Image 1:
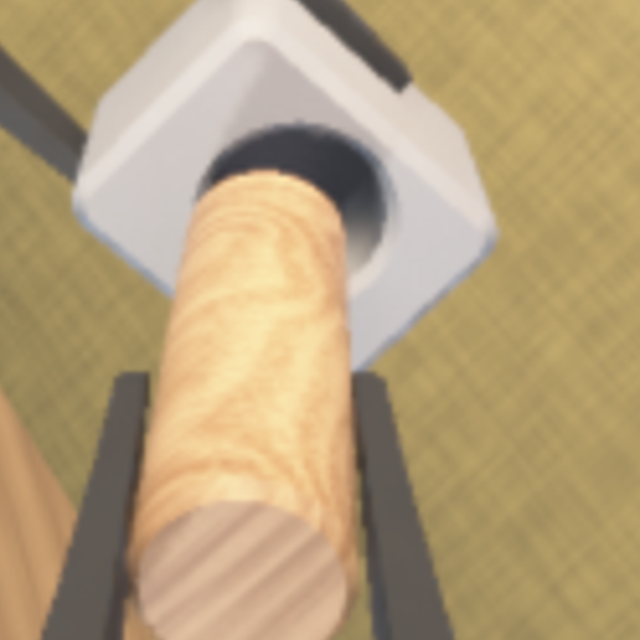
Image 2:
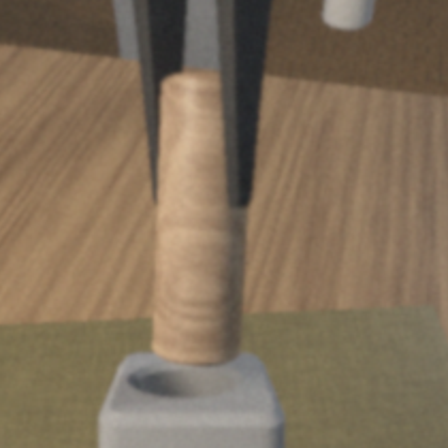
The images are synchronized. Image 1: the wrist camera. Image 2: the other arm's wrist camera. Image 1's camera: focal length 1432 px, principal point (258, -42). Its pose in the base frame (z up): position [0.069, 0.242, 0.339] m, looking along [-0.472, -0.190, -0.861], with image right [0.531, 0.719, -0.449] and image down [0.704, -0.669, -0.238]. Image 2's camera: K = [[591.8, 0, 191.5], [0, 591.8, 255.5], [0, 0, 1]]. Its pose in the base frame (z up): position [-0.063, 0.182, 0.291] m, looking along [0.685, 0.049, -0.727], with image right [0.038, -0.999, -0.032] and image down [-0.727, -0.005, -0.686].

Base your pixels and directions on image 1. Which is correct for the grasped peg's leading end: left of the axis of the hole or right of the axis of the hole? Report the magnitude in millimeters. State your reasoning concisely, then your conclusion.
Tip at (265, 241), hole at (296, 219)
Gap along the axis ≈ 6.2 mm
Pushed straight in, it lands at (265, 218)
Its miss has a component of 30.8 px left
Scale that way ≈ 7.95 px/mm
Offset = 30.8 / 7.95 = 3.9 mm
So: Left, 3.9 mm

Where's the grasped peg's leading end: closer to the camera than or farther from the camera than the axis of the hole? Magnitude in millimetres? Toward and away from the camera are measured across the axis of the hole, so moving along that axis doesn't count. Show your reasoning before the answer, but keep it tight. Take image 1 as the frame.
Image 1: tip at (265, 241), hole at (296, 219)
Image 2: tip at (196, 354), hole at (185, 377)
Let g be the gap along the axis, d the offset away from image 1's camera, and s the offset to the right in image 1
s ≈ -3.9 mm
In image 1 it looks 2.5 mm out along the axis: 0.44 g + 0.9 d + 0.02 s = 2.5
In image 2 it looks 5.0 mm out along the axis: 0.95 g + 0.22 d + 0.22 s = 5.0
Solving: g = 6.2 mm, d = -0.2 mm
So: Closer, 0.2 mm
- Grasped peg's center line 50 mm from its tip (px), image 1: (246, 514)
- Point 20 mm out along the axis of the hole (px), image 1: (300, 299)
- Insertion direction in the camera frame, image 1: [0.00, -0.27, 0.96]
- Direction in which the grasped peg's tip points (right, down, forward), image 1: [0.04, -0.29, 0.96]
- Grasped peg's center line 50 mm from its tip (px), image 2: (207, 124)
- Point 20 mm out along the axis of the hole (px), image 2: (185, 291)
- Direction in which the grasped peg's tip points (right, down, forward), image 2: [-0.04, 0.99, 0.13]
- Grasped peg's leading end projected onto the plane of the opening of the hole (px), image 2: (196, 381)

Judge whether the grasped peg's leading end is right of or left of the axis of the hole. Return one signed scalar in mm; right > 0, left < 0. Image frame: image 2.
2.6

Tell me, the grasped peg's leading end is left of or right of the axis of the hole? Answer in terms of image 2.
Right

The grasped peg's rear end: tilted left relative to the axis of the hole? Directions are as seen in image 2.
No

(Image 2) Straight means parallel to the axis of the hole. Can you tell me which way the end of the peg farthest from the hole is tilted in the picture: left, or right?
Right
